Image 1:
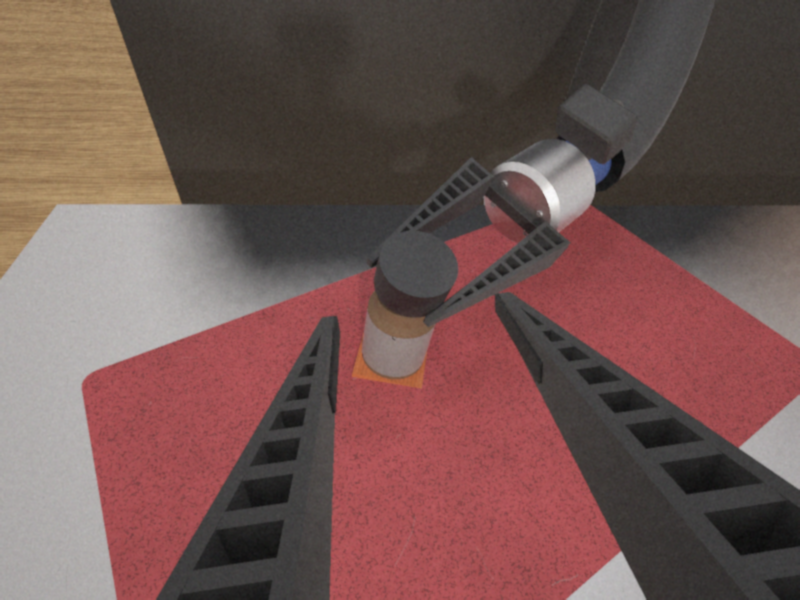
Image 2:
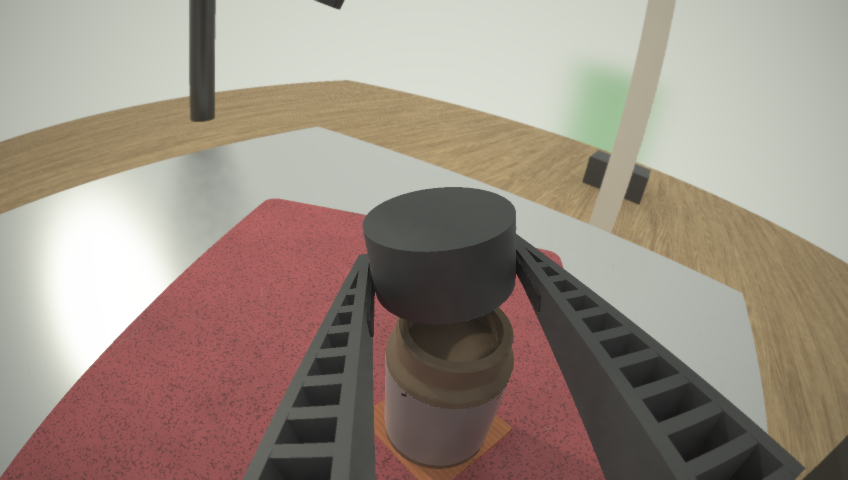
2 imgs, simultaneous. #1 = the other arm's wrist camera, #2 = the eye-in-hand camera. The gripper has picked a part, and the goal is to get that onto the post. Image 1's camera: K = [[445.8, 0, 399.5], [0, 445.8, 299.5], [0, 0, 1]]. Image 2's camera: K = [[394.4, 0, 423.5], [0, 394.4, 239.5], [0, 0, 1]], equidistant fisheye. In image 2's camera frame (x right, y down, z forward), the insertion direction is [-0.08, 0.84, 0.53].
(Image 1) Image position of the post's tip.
[406, 294]
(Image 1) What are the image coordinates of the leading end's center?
[410, 284]
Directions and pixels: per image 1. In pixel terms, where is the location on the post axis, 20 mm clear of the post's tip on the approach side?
[411, 272]
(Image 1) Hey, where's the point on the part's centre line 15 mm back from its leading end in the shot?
[415, 271]
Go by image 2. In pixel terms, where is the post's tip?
[456, 325]
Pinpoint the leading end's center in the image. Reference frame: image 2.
[444, 279]
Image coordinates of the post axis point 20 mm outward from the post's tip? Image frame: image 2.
[464, 281]
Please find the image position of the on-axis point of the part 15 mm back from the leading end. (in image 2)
[441, 240]
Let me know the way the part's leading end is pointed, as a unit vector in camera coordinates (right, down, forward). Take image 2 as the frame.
[0.10, 0.88, 0.46]
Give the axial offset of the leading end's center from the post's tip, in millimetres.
17
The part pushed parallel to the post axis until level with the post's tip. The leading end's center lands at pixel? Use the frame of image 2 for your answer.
[439, 315]
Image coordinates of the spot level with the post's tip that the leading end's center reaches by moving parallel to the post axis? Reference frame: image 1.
[406, 302]
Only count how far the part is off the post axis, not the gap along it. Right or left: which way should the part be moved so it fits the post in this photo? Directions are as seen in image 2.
right
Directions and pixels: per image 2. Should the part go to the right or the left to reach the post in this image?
The right
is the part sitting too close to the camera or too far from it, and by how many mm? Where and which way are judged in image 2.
too far from the camera, 4 mm
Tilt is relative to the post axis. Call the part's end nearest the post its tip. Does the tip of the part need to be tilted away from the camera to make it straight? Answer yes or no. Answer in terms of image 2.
yes
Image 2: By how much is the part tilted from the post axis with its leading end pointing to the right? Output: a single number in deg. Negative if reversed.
11.3
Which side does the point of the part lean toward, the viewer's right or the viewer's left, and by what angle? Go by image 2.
The viewer's right, 11.3°
